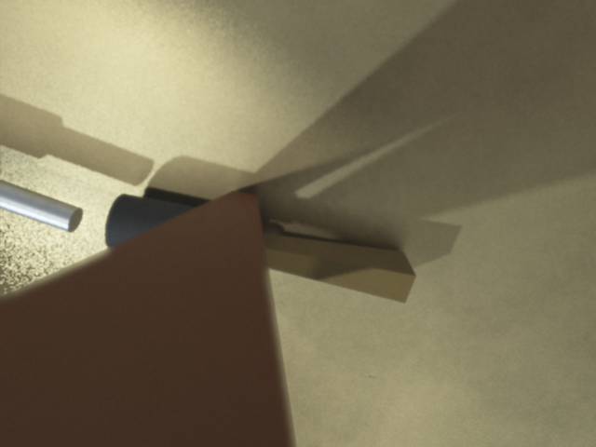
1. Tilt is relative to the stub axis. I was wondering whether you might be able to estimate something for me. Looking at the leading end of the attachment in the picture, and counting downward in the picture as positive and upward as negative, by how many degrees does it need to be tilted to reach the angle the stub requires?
-9°
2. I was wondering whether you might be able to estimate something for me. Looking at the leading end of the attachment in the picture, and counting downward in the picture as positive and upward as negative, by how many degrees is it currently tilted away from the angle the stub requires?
+9°
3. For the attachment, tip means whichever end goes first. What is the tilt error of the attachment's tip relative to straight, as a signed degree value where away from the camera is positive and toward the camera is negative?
+3°
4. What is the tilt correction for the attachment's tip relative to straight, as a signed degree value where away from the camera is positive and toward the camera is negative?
-3°
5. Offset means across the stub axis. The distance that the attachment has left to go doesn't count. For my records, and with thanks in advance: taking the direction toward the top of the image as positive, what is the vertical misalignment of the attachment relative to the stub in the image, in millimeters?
+2.9 mm
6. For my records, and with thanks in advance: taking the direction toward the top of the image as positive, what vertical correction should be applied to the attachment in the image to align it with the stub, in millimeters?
-2.9 mm
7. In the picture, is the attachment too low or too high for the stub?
It's too high in the picture.
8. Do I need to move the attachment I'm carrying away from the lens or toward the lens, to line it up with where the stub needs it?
I need to move it toward the lens.
